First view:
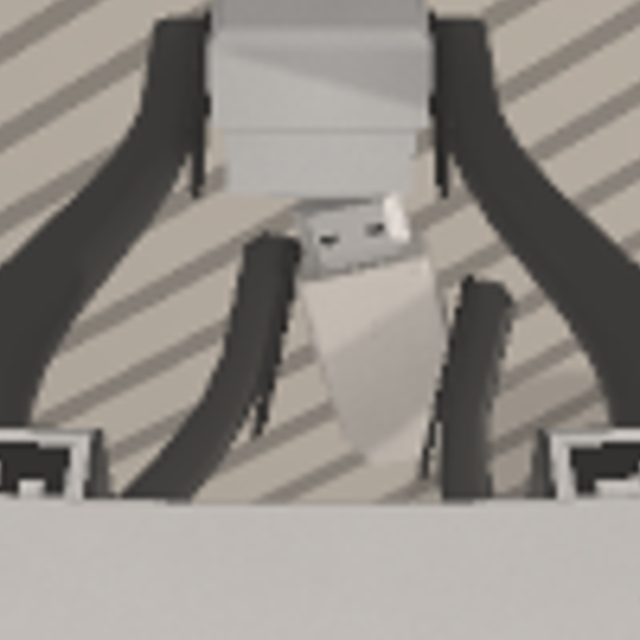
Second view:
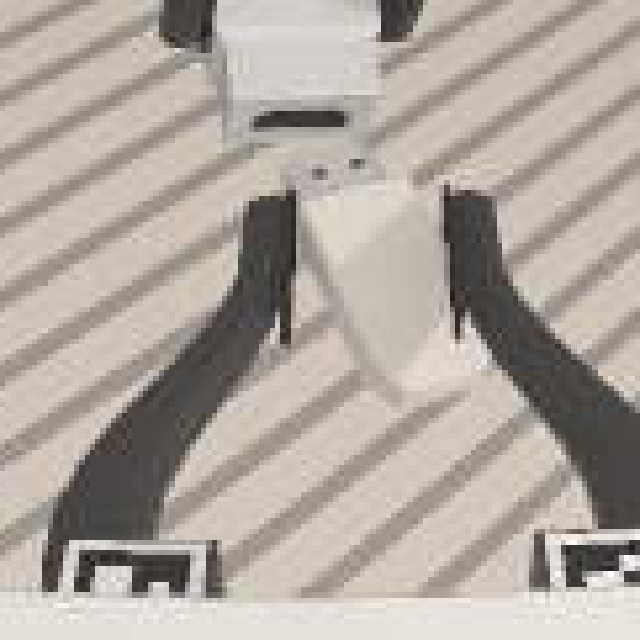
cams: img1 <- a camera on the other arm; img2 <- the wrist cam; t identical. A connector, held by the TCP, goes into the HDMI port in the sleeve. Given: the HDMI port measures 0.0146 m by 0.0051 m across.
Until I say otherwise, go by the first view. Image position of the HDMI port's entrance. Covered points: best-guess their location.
(319,168)
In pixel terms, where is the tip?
(343,199)
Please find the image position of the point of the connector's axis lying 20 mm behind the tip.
(379,322)
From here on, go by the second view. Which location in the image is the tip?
(325,155)
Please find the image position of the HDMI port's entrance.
(301,118)
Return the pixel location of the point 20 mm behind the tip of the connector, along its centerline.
(379,261)
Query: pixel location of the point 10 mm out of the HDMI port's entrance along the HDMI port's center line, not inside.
(309,176)
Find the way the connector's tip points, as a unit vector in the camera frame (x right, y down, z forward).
[-0.40, -0.75, 0.52]
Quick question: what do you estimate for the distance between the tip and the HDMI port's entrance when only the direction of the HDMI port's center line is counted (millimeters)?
5.8
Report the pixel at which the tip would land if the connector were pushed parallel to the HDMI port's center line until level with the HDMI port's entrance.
(320,122)
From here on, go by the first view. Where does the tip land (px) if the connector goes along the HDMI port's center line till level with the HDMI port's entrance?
(344,162)
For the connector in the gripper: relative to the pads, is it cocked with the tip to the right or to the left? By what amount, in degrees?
23° left
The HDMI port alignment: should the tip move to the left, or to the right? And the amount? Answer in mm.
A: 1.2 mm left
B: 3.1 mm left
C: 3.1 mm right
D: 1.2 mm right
B
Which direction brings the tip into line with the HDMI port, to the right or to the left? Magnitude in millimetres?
3.1 mm left
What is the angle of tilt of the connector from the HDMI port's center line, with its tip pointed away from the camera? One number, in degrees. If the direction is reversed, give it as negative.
7
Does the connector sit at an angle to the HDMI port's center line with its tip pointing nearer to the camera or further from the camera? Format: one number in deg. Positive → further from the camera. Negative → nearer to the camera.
7
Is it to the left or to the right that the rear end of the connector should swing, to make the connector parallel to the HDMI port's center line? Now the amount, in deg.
15° left
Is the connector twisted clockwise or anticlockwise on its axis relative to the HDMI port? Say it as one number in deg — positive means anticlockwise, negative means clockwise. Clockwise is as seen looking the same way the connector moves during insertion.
-1
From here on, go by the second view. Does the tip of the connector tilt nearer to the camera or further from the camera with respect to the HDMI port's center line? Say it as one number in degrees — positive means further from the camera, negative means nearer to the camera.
4
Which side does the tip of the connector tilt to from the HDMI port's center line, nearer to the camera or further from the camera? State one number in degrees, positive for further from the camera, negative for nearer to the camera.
4
